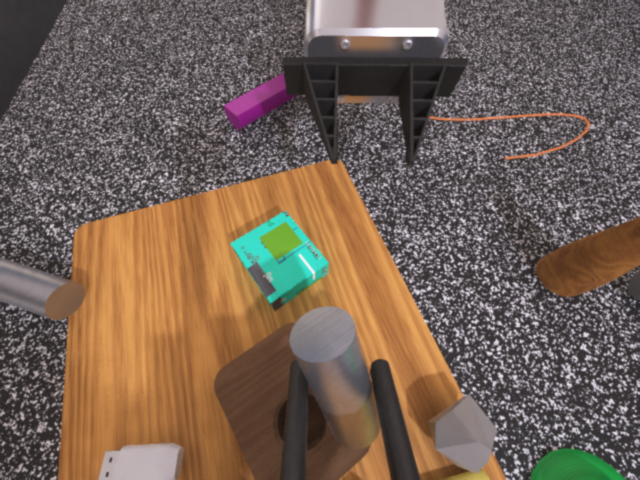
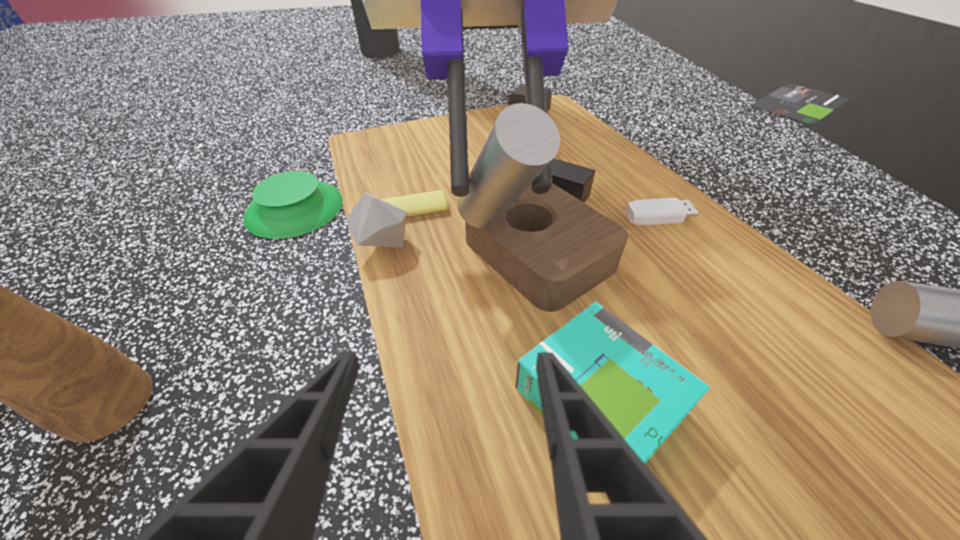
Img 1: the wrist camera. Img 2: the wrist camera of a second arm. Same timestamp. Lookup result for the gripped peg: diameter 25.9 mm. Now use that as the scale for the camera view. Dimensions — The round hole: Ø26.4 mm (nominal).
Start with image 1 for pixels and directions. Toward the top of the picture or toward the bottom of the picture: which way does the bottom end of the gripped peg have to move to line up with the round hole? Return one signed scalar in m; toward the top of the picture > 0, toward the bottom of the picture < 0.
-0.0016
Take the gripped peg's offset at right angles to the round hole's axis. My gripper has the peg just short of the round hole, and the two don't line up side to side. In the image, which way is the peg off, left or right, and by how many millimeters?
Right, 27.2 mm
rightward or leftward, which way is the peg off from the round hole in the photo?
rightward
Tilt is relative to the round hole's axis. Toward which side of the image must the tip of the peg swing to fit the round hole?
Left
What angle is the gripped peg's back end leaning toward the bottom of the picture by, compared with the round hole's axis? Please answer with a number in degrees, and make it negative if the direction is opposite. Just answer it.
-29
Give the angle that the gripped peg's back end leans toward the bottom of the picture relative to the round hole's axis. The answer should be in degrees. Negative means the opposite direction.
-29
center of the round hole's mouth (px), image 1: [301, 421]
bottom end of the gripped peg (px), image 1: [355, 419]
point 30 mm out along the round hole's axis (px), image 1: [298, 428]
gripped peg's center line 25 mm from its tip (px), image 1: [344, 392]
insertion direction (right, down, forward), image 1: [0.00, 0.47, 0.88]
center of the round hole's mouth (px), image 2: [529, 214]
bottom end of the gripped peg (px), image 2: [480, 205]
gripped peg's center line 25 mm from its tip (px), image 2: [494, 184]
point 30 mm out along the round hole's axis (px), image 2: [533, 166]
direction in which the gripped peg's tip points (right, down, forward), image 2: [-0.27, 0.24, 0.93]
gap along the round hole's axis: 0.0083 m
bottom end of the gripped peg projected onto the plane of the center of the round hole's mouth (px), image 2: [480, 217]
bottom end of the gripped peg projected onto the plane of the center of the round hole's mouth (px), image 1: [353, 418]
